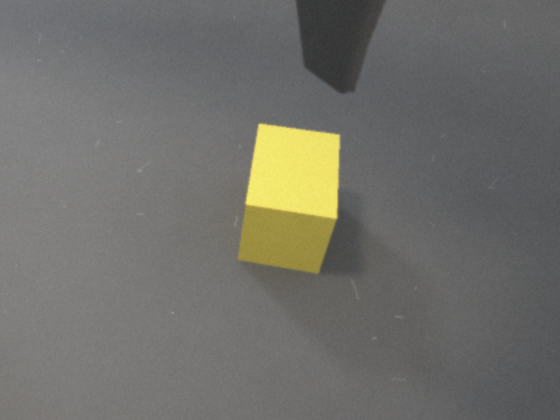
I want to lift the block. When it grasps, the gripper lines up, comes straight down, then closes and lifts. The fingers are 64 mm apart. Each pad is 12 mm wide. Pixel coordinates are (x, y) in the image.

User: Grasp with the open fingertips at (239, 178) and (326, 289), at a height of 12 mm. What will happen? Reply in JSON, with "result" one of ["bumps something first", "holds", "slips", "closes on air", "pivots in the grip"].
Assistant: {"result": "bumps something first"}
